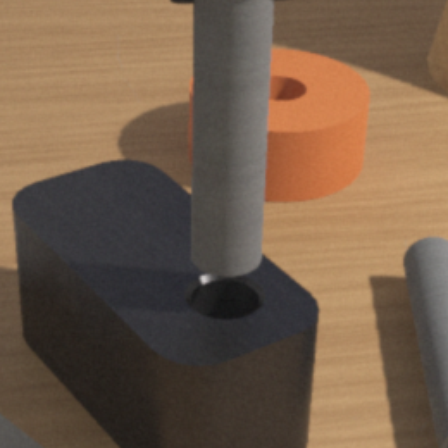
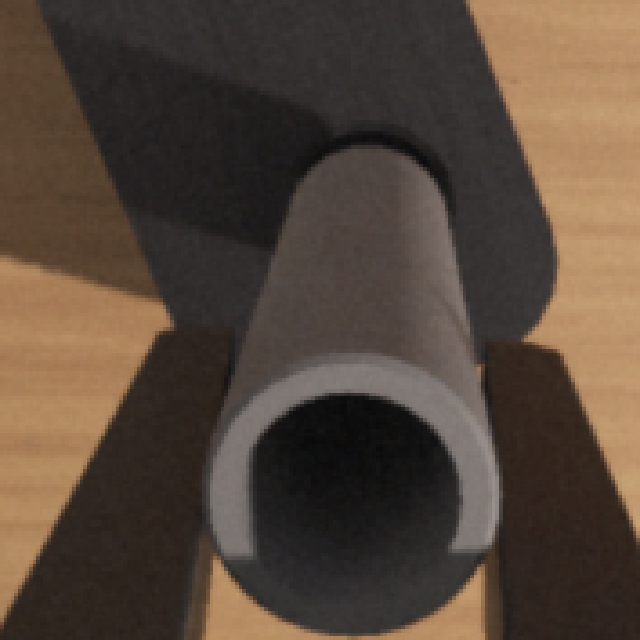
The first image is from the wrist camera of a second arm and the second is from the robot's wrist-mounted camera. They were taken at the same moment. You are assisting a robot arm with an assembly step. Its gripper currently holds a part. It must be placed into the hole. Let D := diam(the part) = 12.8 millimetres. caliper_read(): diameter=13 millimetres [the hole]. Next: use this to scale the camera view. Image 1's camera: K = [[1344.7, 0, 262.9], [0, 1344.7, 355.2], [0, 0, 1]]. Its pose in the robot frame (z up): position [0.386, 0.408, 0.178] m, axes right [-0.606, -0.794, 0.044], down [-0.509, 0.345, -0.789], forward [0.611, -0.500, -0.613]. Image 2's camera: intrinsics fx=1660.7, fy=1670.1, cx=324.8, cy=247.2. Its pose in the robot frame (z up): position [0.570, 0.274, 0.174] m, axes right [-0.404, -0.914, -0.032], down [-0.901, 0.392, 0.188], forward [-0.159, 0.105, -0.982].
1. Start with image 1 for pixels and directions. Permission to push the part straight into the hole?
Yes. It's lined up and straight, so guide it straight in.
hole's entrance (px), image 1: (224, 295)
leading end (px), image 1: (226, 256)
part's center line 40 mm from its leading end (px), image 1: (232, 52)
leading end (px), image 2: (367, 225)
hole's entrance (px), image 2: (368, 207)
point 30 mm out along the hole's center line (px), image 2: (365, 279)
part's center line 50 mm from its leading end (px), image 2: (356, 400)
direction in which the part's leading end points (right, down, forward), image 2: [0.04, -0.19, 0.98]
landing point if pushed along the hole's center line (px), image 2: (368, 207)
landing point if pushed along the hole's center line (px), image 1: (225, 295)
